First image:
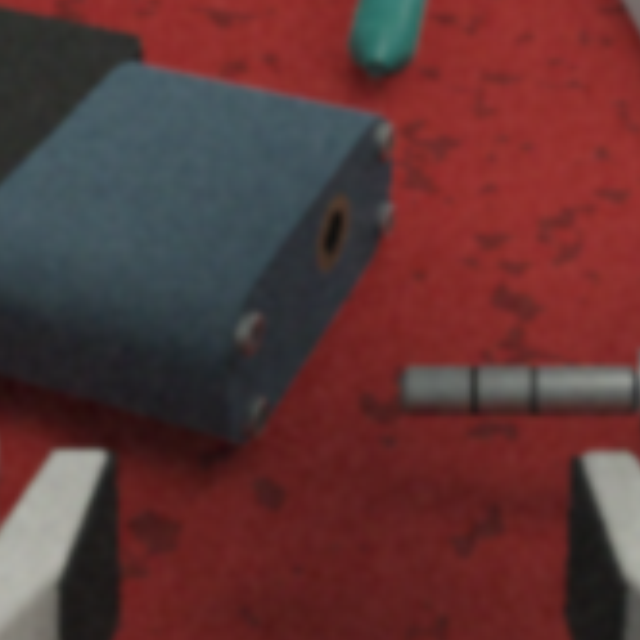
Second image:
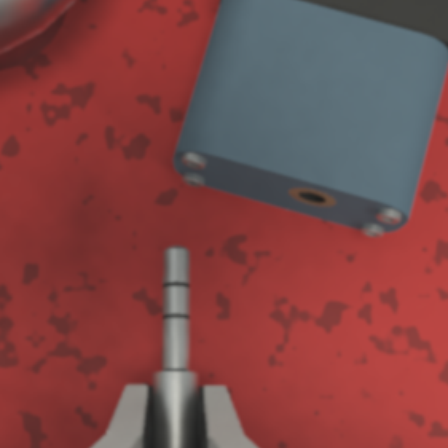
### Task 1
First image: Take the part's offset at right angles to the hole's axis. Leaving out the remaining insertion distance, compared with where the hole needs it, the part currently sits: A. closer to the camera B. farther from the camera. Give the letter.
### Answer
A
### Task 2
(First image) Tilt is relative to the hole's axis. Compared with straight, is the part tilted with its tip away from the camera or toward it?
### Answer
It's tilted with its tip toward the camera.
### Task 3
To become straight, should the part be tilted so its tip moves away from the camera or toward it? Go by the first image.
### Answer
It should be tilted so its tip moves away from the camera.
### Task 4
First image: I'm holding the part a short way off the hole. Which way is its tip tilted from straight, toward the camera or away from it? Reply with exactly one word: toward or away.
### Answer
toward
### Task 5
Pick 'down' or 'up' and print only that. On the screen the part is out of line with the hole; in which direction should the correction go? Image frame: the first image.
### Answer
up
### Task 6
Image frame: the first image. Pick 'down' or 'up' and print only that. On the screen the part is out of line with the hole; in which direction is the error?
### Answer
down
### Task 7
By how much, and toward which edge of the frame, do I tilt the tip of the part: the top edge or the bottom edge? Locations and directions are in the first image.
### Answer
15° toward the top edge
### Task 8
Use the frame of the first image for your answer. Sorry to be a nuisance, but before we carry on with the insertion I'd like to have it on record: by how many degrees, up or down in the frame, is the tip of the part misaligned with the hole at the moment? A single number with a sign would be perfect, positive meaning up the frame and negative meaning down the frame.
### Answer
-15°
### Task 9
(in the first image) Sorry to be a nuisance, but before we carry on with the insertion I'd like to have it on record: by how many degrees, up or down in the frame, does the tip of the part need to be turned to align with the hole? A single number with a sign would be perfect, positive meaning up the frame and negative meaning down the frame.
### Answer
+15°
